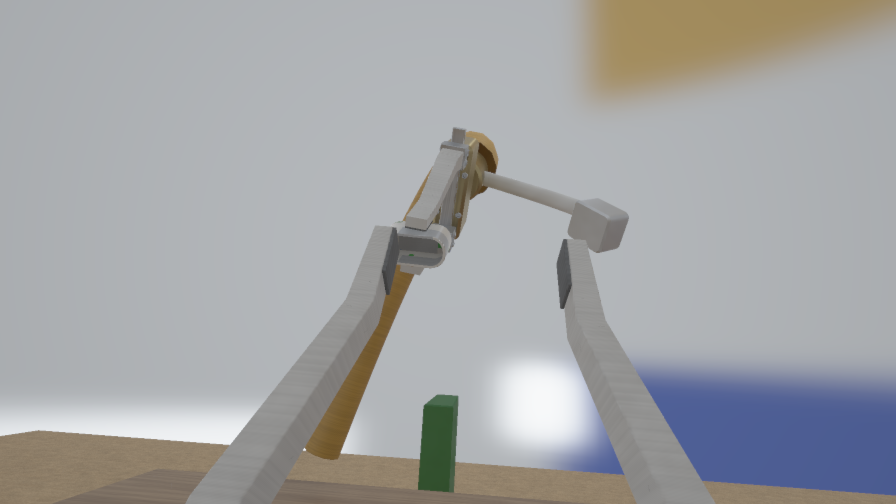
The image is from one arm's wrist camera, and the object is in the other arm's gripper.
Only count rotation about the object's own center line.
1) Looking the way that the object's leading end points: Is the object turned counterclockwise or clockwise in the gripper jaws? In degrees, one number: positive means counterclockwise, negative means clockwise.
-5.1
